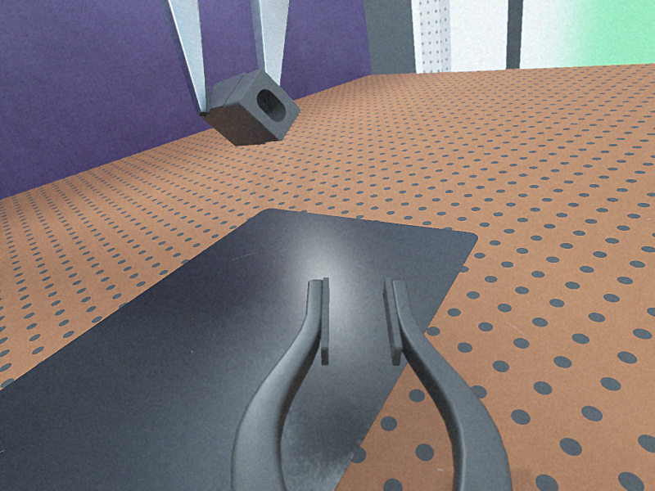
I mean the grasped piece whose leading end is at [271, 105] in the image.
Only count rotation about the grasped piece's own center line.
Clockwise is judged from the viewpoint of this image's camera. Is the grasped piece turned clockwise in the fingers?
Yes
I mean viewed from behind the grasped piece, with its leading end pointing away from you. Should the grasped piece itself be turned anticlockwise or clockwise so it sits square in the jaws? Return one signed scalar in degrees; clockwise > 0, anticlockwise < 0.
32
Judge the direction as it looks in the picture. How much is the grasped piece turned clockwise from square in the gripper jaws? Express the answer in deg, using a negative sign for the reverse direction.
32
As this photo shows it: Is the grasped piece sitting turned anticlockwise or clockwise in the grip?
Clockwise
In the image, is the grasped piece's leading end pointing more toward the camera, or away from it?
Toward
